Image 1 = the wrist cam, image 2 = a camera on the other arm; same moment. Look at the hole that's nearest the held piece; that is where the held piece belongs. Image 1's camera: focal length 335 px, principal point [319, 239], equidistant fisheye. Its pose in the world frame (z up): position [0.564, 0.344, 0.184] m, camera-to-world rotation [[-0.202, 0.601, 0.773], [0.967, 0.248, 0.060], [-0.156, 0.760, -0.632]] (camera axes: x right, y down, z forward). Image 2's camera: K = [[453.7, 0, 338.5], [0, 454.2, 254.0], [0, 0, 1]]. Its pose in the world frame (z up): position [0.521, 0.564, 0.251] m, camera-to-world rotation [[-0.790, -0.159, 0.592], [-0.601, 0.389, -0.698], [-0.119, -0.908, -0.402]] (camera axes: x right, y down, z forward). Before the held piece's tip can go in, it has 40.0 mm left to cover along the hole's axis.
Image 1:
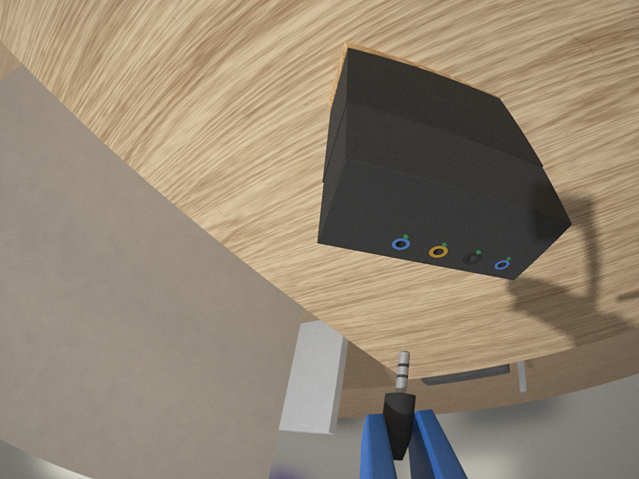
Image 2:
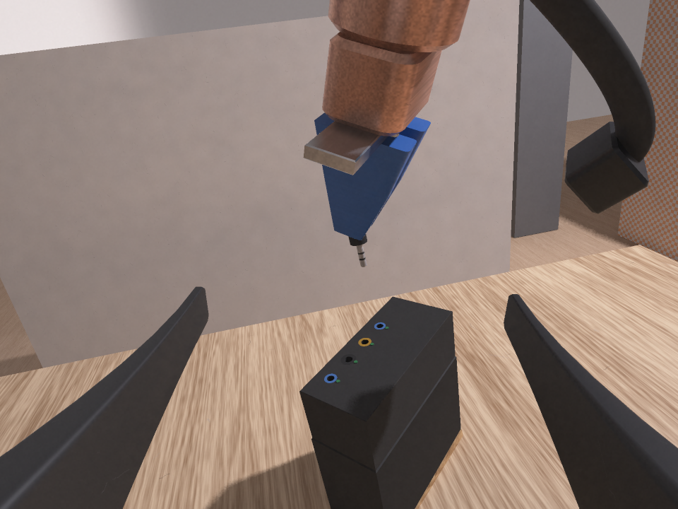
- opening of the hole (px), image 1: [400, 244]
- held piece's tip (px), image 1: [404, 351]
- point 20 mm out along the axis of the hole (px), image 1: [404, 291]
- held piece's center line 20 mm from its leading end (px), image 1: [398, 414]
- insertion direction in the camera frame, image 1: [0.08, -0.78, 0.63]
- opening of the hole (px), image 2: [379, 326]
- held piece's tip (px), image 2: [364, 266]
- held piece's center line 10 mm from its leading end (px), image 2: [360, 249]
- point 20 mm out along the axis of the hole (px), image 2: [375, 297]
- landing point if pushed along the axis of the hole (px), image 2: [373, 325]
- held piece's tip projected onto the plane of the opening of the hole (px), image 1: [398, 250]

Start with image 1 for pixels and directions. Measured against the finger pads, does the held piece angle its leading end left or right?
right

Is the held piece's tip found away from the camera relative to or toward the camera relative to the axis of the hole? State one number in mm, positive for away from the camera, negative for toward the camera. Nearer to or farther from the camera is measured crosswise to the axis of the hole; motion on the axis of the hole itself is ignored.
4

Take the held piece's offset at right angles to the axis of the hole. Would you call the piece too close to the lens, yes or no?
No

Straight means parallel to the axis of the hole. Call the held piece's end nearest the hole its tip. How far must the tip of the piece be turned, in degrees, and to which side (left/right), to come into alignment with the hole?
6 degrees, left

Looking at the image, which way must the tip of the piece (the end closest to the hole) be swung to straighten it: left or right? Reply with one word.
left

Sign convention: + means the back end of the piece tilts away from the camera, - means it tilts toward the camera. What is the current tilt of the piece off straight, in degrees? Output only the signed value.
+5

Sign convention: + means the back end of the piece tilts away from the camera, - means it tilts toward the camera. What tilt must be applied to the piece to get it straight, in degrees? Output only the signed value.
-5
